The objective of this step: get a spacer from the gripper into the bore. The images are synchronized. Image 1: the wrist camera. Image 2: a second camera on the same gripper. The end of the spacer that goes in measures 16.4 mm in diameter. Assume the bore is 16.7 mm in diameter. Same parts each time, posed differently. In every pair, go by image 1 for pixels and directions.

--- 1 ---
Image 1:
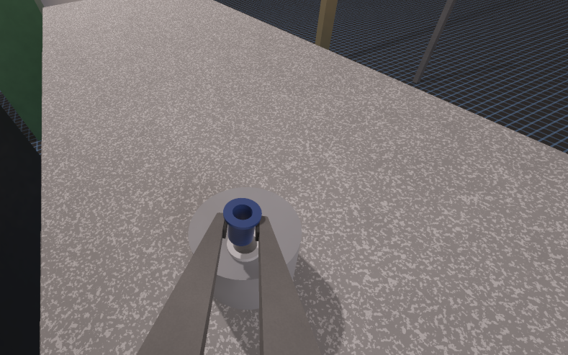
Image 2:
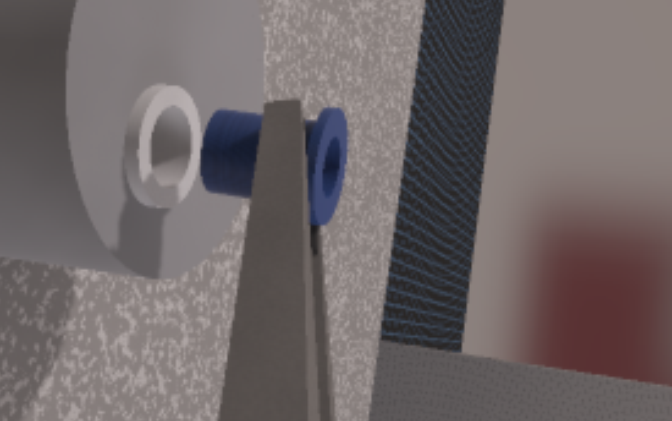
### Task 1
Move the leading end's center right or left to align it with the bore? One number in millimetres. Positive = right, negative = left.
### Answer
2

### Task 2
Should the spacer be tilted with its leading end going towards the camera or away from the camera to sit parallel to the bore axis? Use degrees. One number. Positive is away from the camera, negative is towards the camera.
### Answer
0
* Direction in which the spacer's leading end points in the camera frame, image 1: [-0.02, 0.66, 0.75]

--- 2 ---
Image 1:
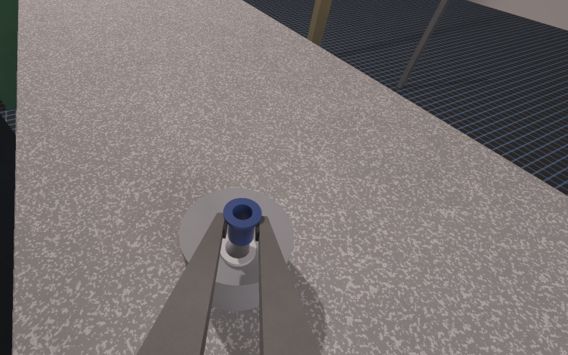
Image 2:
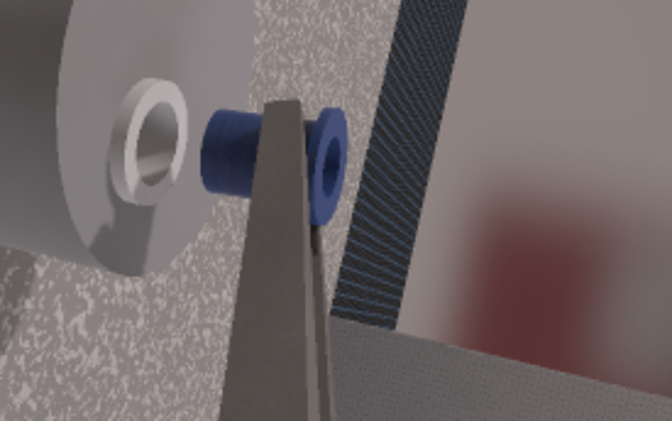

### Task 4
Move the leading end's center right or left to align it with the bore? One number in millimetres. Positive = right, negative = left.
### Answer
-1

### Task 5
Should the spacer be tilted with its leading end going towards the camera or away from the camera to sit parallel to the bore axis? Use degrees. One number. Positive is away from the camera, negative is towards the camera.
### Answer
3
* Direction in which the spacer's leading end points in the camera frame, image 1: [-0.02, 0.66, 0.75]

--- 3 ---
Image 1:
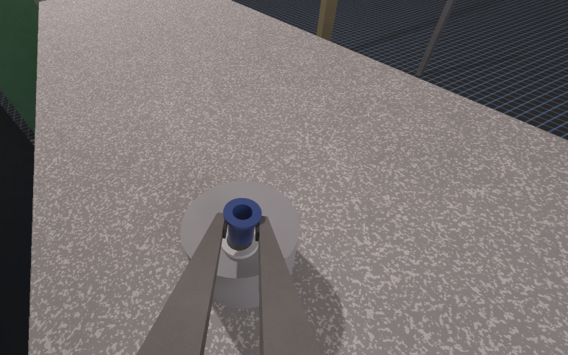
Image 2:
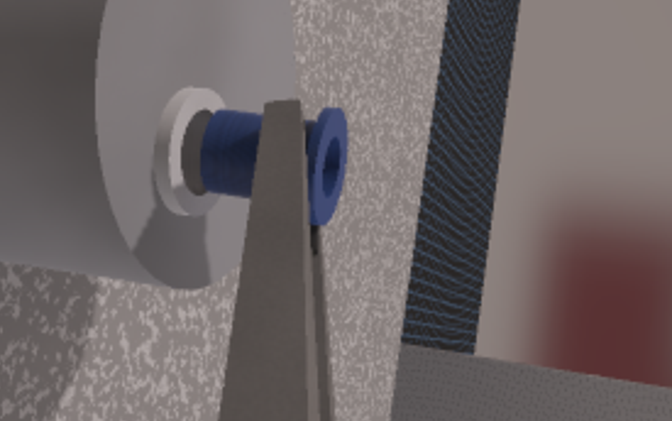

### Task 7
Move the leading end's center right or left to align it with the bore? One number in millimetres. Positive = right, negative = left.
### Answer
-1

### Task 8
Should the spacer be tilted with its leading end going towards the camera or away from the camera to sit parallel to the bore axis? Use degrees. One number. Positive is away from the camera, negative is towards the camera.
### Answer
1
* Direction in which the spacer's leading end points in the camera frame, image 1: [-0.02, 0.66, 0.75]

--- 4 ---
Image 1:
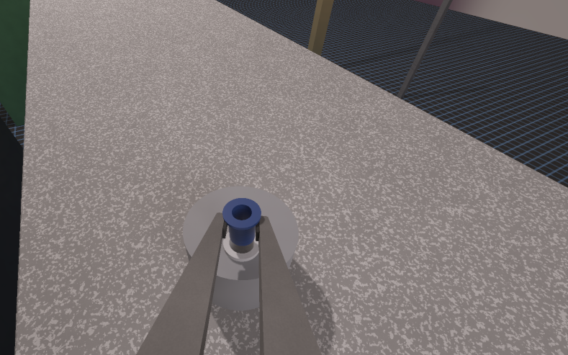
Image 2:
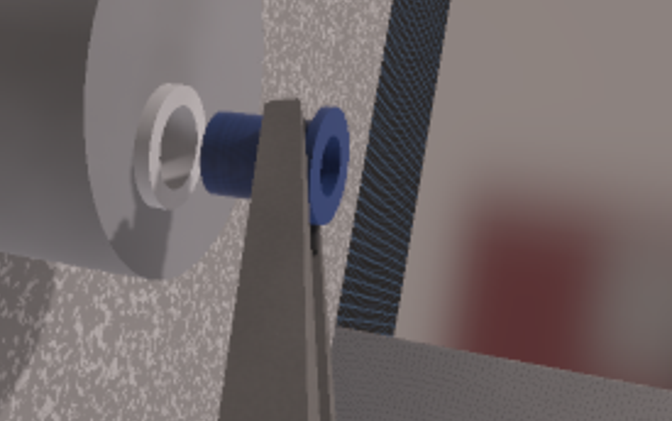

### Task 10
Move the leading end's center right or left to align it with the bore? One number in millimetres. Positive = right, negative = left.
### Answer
0

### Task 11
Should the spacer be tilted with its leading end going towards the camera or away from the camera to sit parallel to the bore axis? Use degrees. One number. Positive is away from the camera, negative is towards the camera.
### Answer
-1
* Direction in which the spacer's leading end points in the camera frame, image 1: [0.03, 0.65, 0.76]

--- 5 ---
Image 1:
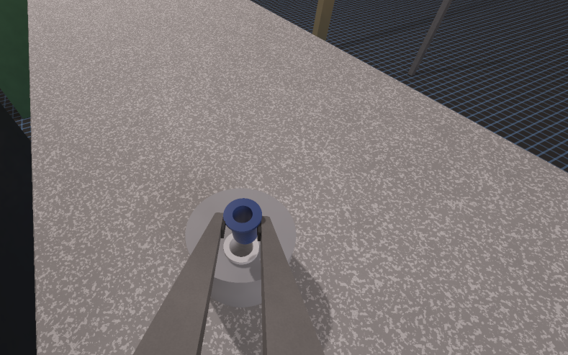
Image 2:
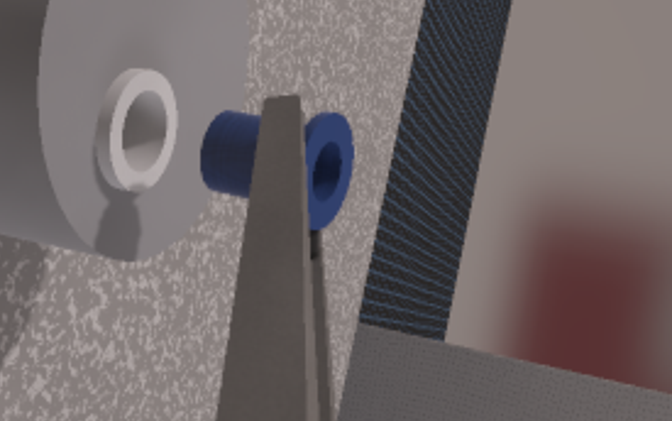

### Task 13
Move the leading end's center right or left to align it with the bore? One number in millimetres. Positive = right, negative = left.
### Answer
-3

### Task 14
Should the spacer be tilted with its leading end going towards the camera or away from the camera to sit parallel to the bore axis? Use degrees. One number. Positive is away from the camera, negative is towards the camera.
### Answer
-5
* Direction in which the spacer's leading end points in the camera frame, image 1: [0.10, 0.54, 0.83]
